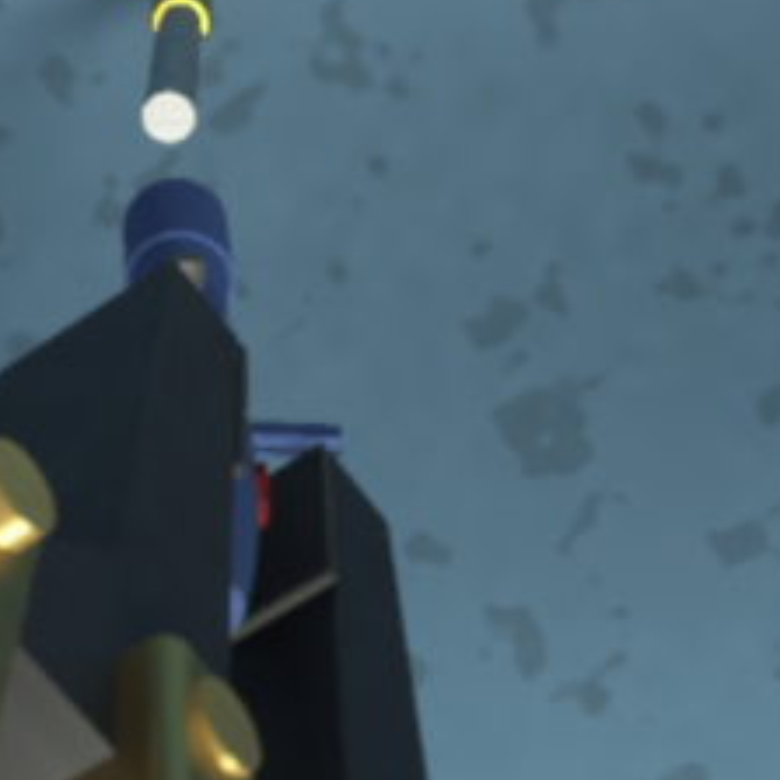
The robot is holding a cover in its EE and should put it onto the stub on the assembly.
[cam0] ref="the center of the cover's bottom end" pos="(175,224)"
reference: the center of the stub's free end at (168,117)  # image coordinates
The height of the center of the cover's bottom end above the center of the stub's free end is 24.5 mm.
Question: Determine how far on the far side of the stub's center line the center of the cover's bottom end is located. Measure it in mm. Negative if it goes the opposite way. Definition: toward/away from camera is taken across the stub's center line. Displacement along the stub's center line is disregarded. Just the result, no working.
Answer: 0
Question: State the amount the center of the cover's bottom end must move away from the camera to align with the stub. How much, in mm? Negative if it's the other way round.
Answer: 0
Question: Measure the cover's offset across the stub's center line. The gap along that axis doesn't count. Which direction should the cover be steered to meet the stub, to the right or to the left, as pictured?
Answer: It should be steered to the left.
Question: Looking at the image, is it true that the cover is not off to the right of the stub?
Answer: No
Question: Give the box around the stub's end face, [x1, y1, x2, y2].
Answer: [142, 93, 194, 141]
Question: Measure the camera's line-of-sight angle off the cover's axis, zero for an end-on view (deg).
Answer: 24 degrees
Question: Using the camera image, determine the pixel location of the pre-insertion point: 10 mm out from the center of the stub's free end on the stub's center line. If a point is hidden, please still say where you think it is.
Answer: (163,156)
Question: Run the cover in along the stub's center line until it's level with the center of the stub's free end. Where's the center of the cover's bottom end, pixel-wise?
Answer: (185,122)
